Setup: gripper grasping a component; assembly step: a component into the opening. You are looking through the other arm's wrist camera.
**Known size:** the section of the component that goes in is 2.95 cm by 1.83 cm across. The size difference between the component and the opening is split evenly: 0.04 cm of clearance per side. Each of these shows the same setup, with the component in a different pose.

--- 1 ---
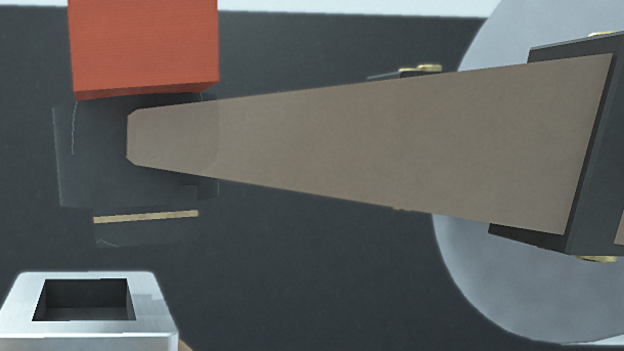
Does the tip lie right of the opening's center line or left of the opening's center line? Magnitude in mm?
Right, 11.3 mm
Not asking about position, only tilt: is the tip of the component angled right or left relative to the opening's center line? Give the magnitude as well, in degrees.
Right, 3.7°
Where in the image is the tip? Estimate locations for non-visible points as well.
(140, 234)
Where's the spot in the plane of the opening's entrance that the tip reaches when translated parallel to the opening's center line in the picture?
(139, 293)
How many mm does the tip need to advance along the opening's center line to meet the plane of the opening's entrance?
12.6 mm

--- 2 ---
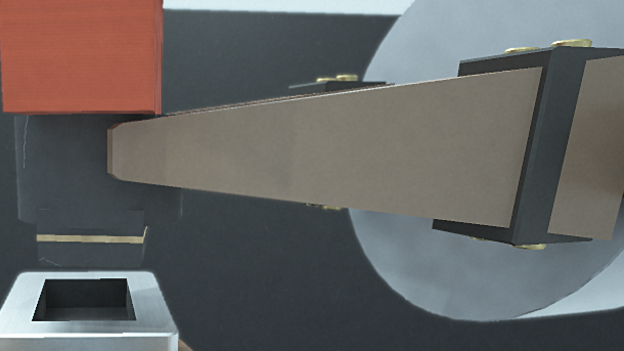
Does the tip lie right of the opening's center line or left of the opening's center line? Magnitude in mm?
Right, 3.1 mm
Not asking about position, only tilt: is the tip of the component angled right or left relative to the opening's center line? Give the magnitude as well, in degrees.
0.0°
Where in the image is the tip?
(100, 250)
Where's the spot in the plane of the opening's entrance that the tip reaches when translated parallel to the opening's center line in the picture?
(100, 298)
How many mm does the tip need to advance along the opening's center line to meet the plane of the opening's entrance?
10.0 mm

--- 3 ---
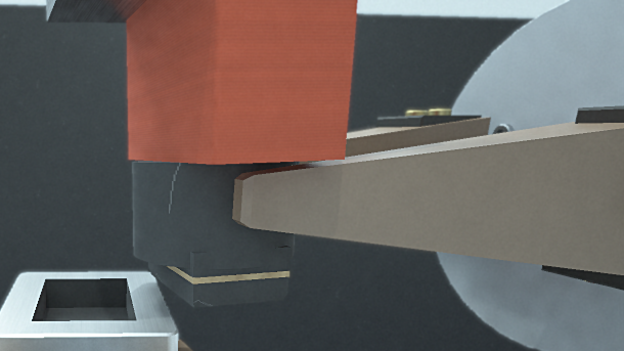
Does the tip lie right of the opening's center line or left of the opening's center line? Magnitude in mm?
Right, 25.8 mm
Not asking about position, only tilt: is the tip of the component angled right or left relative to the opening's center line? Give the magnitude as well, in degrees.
Right, 1.7°
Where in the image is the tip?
(210, 285)
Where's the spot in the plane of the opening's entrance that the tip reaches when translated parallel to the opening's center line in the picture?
(209, 295)
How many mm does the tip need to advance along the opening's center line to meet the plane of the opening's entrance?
2.1 mm
